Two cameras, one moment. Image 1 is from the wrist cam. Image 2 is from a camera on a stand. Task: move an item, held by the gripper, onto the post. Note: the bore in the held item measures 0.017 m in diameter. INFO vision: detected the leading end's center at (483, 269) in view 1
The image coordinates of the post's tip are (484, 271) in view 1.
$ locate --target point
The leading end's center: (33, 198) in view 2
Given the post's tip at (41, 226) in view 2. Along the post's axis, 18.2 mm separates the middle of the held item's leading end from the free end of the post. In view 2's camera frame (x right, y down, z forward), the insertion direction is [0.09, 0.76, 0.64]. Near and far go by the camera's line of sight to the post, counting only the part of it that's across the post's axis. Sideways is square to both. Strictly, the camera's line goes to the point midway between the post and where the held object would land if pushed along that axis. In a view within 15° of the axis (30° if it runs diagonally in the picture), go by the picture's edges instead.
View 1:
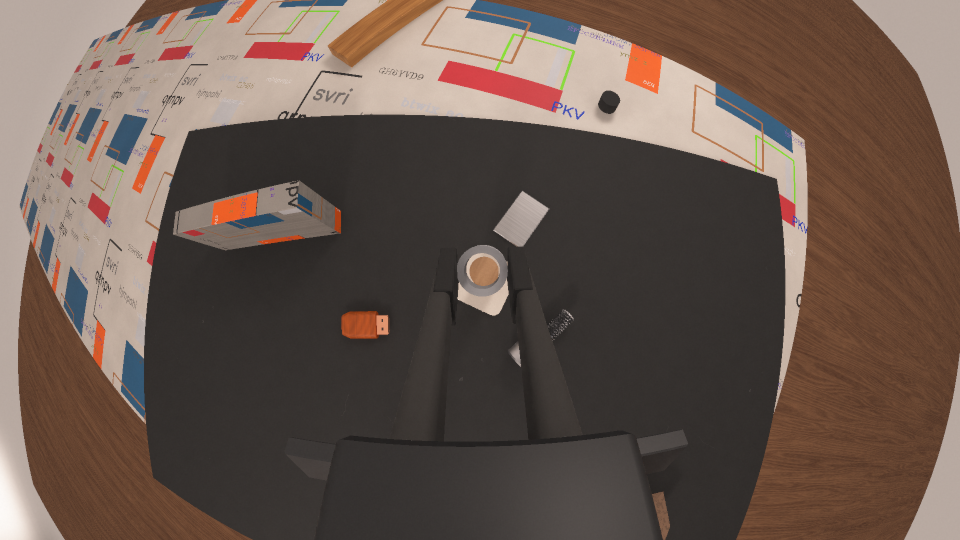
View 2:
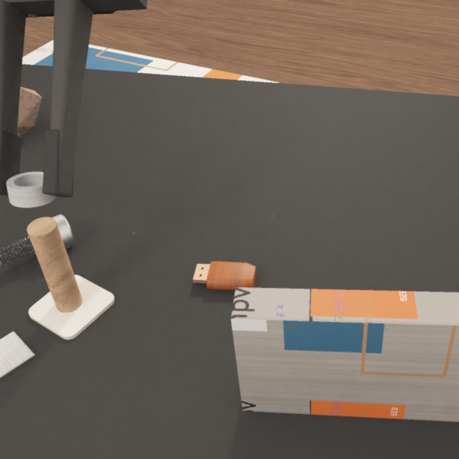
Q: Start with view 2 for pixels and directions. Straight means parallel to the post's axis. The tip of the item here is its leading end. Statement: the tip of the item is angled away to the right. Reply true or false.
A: false
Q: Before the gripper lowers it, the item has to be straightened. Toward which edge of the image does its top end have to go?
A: Left
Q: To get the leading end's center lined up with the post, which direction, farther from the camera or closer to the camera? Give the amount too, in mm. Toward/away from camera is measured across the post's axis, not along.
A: Closer, 1 mm
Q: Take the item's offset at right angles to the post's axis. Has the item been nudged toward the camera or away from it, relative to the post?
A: Away from it
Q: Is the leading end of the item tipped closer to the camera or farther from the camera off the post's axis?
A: Closer
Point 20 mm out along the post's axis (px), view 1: (482, 265)
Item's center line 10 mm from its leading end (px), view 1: (482, 271)
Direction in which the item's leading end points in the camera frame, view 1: [0.07, -0.09, 0.99]
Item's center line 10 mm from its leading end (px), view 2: (30, 181)
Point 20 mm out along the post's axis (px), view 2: (31, 197)
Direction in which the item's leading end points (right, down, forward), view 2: [0.01, 0.89, 0.45]
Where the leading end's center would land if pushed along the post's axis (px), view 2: (42, 224)
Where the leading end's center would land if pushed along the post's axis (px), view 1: (484, 273)
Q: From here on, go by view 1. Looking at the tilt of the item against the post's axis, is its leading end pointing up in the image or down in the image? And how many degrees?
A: Up, 14 deg
